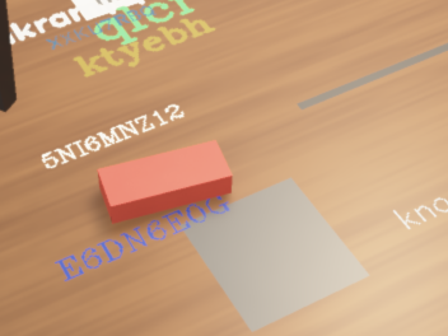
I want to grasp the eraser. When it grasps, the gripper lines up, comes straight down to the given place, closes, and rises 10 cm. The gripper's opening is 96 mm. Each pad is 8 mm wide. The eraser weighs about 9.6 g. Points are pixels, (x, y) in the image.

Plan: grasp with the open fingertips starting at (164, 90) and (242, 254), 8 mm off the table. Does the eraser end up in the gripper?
Yes
